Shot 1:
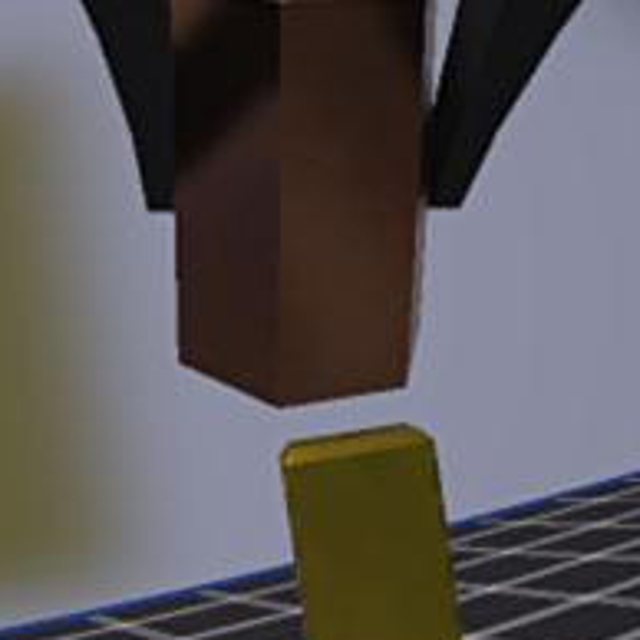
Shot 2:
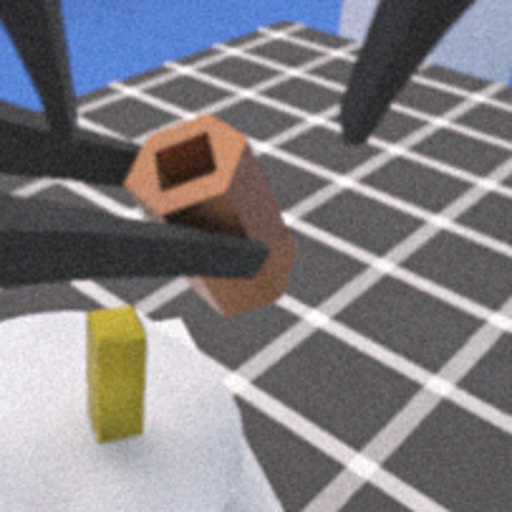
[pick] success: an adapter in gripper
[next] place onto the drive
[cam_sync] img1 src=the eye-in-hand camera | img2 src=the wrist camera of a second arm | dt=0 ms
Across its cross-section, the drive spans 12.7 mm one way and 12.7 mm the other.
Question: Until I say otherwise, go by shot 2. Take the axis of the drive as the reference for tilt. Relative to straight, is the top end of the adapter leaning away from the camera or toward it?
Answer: It leans 19.7 degrees toward the camera.
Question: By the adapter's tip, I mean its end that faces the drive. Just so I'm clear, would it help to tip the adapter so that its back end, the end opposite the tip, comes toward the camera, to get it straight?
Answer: No
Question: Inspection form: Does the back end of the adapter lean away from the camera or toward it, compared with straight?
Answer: The back end leans 19.7° toward the camera.
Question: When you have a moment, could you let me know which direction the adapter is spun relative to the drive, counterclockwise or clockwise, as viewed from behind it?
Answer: Clockwise
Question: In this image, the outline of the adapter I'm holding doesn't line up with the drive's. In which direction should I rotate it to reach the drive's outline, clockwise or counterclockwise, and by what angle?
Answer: Counterclockwise, 14.3°.
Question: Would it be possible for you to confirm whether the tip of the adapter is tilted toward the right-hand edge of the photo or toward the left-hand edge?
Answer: It is tilted toward the right-hand edge.
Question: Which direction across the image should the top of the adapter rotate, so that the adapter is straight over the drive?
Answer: Right
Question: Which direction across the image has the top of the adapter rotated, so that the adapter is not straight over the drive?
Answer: Left
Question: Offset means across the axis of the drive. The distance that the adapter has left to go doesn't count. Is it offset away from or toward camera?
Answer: Away
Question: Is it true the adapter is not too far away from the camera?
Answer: No
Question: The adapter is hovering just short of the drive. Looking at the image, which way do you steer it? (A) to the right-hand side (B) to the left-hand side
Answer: B
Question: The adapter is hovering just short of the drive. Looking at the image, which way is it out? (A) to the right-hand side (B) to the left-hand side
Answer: A
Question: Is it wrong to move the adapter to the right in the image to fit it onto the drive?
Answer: Yes
